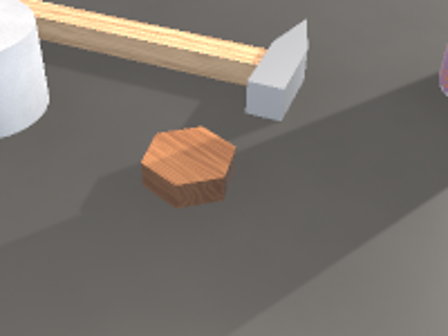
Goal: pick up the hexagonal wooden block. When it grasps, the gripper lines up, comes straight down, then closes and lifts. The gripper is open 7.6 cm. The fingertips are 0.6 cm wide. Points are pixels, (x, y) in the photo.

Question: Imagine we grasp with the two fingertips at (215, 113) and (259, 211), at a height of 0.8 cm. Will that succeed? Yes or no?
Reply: No
